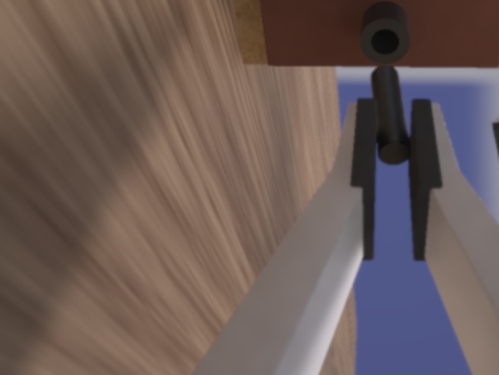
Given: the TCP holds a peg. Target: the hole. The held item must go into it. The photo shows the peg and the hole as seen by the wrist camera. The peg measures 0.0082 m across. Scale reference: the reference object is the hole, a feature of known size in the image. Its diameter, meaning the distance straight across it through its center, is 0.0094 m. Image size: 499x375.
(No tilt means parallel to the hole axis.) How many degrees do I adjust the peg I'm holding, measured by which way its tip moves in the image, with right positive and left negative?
4°

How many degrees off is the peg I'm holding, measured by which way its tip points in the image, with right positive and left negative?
-4°

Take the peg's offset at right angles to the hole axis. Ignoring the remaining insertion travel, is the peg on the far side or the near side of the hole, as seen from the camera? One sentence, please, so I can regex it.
It is on the near side.

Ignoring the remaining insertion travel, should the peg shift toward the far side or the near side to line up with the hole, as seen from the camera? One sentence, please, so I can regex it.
It should shift toward the far side.

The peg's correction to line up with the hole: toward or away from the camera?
Away

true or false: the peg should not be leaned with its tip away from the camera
false

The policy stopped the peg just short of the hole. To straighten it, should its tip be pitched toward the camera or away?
Its tip should be pitched away from the camera.

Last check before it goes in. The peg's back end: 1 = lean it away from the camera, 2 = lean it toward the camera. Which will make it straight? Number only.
2
